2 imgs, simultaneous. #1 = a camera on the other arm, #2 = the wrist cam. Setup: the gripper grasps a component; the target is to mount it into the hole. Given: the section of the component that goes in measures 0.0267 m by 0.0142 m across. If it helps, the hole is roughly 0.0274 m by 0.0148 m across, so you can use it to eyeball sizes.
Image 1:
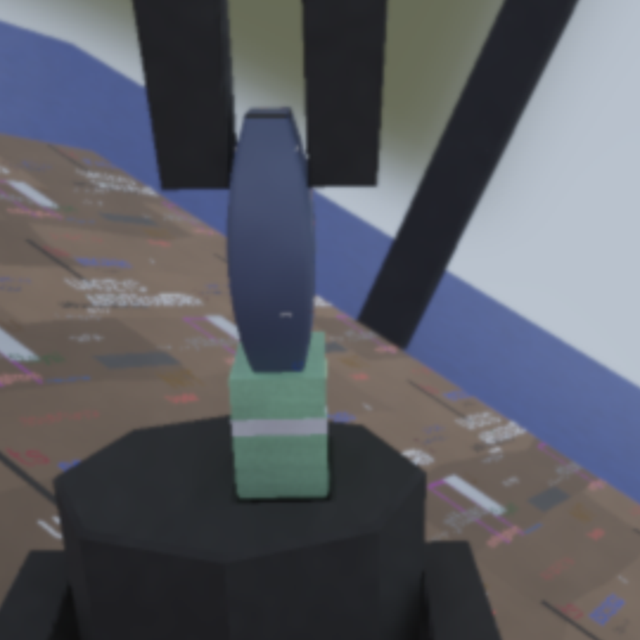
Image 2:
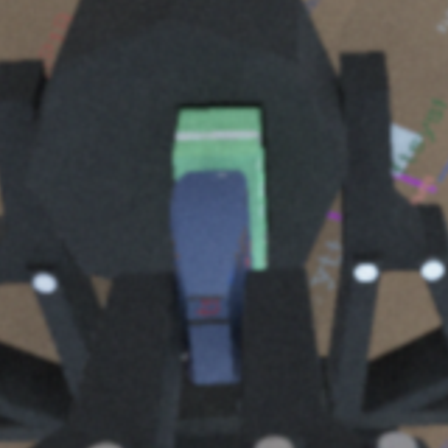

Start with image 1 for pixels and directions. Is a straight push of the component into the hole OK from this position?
Yes. It's lined up and straight, so slide it straight in.
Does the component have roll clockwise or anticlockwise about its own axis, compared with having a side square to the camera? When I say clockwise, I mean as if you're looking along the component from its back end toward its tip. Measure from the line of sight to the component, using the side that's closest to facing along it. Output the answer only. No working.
clockwise
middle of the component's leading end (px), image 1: (285, 466)
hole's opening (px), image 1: (285, 467)
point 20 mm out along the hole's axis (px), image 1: (280, 349)
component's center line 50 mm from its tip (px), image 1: (270, 142)
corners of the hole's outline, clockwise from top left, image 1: (247, 439), (329, 437), (330, 499), (235, 501)
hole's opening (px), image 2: (225, 170)
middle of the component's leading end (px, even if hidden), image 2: (225, 170)
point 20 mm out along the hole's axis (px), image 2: (220, 224)
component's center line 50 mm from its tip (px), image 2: (212, 326)
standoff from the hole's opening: 0.1 mm
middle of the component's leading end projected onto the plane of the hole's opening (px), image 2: (225, 170)
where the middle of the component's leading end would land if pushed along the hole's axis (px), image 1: (285, 467)
